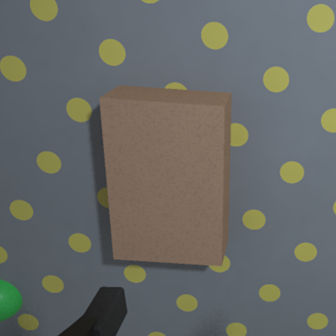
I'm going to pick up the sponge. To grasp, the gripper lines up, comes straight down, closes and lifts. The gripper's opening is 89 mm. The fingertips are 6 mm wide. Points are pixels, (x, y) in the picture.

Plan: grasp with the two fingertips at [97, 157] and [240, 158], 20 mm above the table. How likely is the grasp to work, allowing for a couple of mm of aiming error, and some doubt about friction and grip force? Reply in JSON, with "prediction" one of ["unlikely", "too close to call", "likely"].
{"prediction": "likely"}
